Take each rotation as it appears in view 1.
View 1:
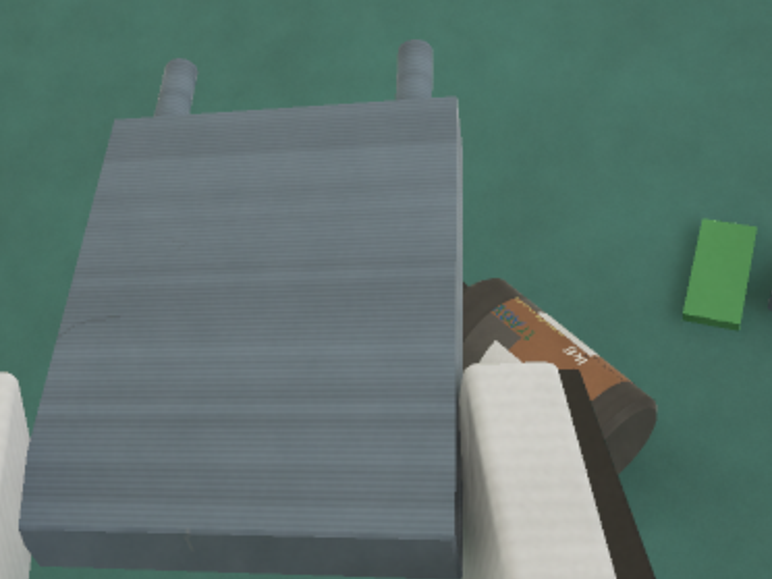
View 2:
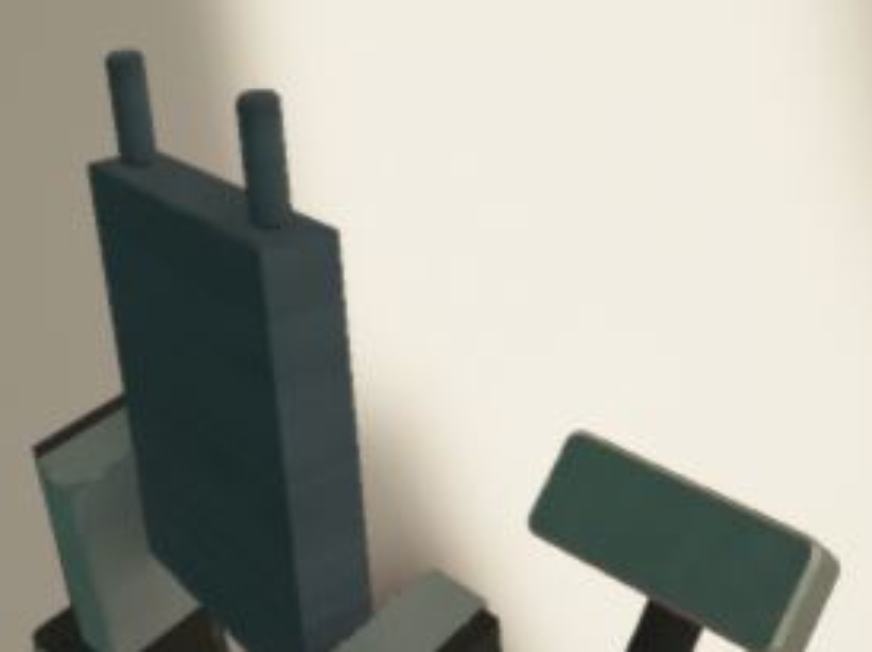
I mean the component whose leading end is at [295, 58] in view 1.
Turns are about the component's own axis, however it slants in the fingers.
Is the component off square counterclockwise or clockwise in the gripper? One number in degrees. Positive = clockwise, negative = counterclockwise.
-11.4
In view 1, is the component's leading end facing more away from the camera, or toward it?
Away
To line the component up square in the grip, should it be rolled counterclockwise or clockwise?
Clockwise
